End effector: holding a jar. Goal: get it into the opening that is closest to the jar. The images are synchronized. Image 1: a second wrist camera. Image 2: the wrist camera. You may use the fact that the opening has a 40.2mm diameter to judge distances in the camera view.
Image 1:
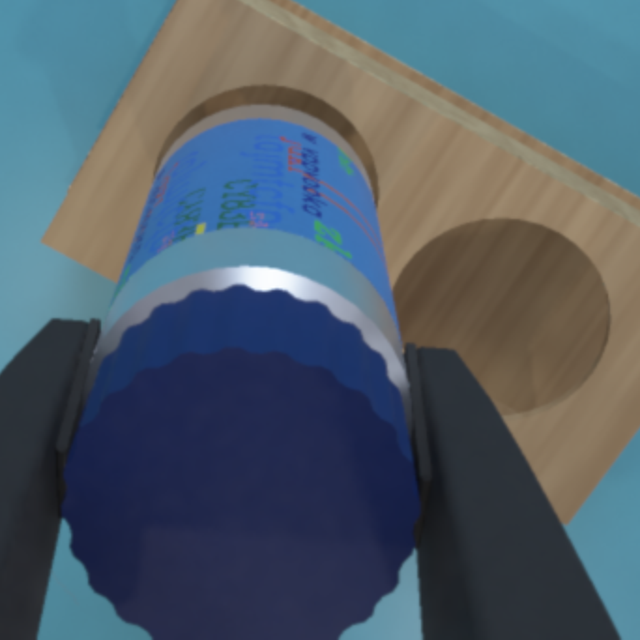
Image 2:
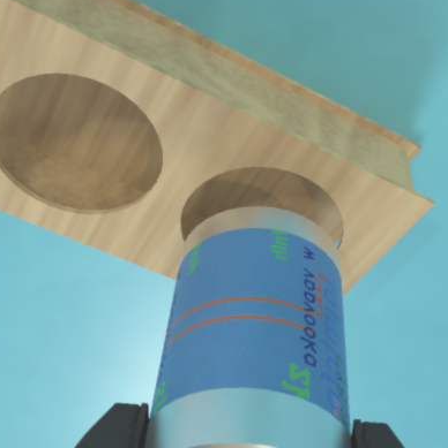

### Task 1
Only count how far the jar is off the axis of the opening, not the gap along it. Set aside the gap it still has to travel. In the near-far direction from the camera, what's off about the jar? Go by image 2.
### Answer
It's too far from the camera.

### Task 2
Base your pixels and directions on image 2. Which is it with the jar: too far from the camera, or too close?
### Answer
Too far from the camera, 1.3 mm.
